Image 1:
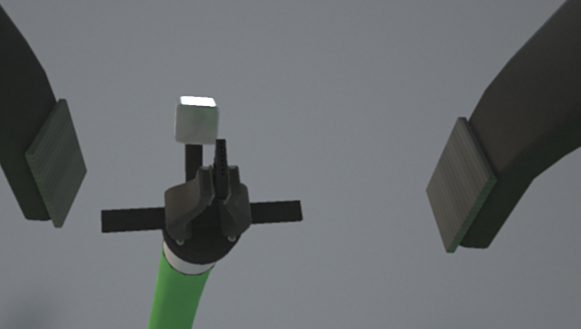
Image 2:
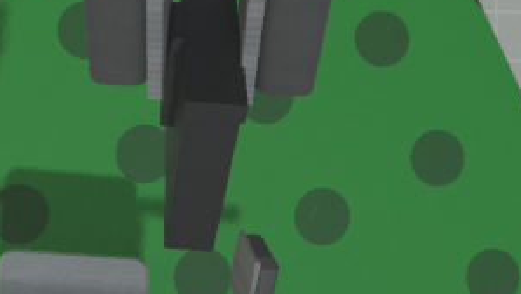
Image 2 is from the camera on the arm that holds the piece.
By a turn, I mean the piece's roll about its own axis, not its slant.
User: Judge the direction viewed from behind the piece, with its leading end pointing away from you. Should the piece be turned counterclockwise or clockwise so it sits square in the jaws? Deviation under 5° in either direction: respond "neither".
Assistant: neither

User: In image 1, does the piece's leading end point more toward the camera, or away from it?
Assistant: toward

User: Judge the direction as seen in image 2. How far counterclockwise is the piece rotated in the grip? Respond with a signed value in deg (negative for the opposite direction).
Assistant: 3.9

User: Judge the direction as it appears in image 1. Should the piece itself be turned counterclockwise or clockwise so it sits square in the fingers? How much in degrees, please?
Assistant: 3.9° counterclockwise
